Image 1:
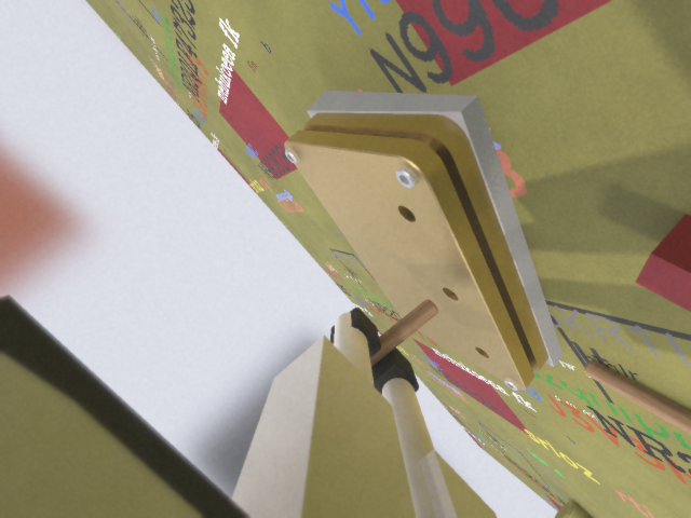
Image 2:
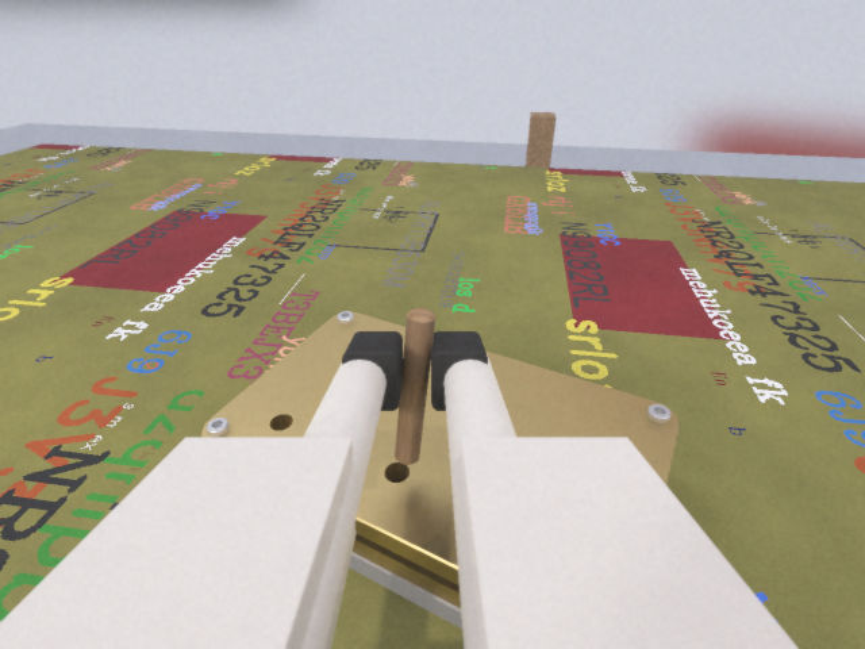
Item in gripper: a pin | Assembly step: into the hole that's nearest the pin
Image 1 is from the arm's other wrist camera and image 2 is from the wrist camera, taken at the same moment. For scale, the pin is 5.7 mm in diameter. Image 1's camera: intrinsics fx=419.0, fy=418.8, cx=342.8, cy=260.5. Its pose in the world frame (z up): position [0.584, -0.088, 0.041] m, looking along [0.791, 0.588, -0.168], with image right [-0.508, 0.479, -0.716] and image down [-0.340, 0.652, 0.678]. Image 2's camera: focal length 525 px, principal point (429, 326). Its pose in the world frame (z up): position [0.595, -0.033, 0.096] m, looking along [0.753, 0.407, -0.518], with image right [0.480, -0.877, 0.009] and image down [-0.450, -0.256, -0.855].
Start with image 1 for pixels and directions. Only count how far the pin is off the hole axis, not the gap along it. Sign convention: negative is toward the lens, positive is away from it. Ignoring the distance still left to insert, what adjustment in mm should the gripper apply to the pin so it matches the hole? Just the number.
3
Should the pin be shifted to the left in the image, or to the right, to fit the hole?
It should be shifted to the right.
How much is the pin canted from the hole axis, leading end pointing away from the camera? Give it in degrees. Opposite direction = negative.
-6
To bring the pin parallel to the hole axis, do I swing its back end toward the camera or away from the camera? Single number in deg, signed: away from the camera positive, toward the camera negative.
-6
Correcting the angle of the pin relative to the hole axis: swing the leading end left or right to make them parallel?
Left
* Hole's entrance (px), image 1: (450, 294)
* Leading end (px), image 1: (433, 305)
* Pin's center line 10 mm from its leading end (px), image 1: (409, 324)
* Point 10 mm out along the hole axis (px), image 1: (431, 316)
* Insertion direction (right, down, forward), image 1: [0.67, -0.70, 0.23]
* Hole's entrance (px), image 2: (397, 472)
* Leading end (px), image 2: (406, 458)
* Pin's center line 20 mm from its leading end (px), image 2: (414, 384)
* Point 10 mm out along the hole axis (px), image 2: (394, 443)
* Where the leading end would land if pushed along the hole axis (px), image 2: (408, 479)
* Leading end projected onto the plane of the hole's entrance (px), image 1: (448, 288)
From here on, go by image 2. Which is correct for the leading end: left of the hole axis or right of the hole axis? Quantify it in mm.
3 mm right
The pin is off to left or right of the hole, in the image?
Right
